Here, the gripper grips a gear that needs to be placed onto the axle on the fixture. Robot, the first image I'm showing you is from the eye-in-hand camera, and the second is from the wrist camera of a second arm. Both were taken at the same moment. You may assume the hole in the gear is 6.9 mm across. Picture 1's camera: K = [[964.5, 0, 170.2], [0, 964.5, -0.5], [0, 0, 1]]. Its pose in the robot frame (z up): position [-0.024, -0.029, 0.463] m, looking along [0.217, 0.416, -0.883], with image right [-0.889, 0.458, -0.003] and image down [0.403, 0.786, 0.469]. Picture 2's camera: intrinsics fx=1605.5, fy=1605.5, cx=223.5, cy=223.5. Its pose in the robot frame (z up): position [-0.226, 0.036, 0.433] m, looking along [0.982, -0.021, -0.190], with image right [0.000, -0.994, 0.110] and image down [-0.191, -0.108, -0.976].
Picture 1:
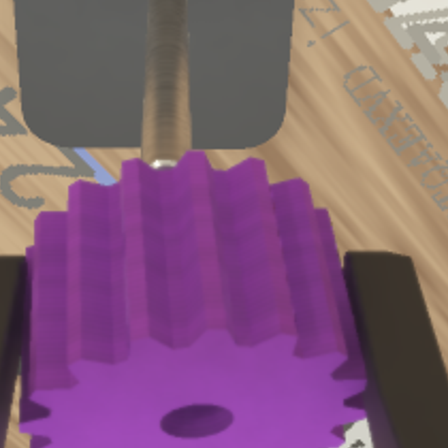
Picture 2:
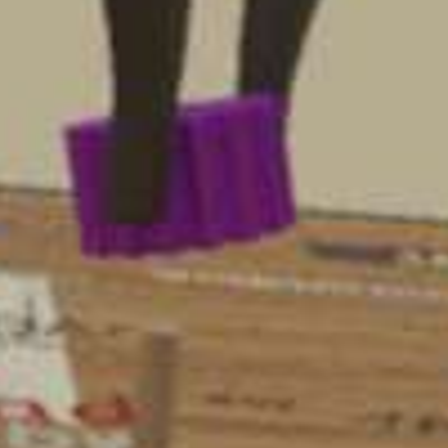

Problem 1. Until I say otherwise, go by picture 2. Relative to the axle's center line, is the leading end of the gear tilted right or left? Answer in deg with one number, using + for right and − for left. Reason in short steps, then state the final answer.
Leading end at (189, 236)
10 mm back along its center line: (180, 170)
If it were straight, that would be at (196, 170)
The difference has a component of 16.6 px left
At about 6.77 px/mm, that's 16.6 / 6.77 = 2.5 mm
Its rear end leans asin(2.5 / 10) = 14° that way, so its leading end points right
Answer: 14
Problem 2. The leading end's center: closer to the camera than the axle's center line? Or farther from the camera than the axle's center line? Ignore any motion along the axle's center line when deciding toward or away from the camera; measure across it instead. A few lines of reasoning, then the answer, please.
Picture 2: leading end at (189, 236), axle at (162, 329)
Picture 1: leading end at (180, 249), axle at (165, 183)
Let g be the gap along the axis, d the offset away from picture 2's camera, and s the offset to the right in picture 2
s ≈ 2.5 mm
In picture 2 it looks 14.2 mm out along the axis: 0.97 g + 0.26 d = 14.2
In picture 1 it looks 1.6 mm across the axis (right is positive): -0.88 d - 0.47 s = 1.6
Solving: g = 15.5 mm, d = -3.2 mm
Answer: Closer
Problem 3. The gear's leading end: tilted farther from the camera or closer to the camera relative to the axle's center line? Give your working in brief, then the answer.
If it were straight, the gear would be seen about 78° from end-on
It's seen about 81° from end-on
Its rear end leans 81 - 78 = 3° farther from the camera, so its leading end points closer to the camera
Answer: Closer
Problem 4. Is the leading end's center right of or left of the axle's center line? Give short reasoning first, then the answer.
Leading end at (189, 236), axle at (162, 329)
Gap along the axis ≈ 15.5 mm
Pushed straight on, it lands at (178, 336)
Its miss has a component of 16.7 px right
Scale that way ≈ 6.6 px/mm
Offset = 16.7 / 6.6 = 2.5 mm
Answer: Right
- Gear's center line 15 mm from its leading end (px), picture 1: (193, 383)
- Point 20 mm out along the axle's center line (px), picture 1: (164, 305)
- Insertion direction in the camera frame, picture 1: [0.00, -0.47, 0.88]
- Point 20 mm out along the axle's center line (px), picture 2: (176, 201)
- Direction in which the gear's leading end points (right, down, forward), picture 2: [0.14, 0.98, 0.15]
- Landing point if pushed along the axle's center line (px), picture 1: (179, 159)
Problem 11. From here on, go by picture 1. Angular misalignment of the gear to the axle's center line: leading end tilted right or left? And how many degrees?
Left, 5 degrees
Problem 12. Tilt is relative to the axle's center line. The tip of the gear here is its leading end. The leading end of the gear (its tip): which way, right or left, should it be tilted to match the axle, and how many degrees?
Right, 5°
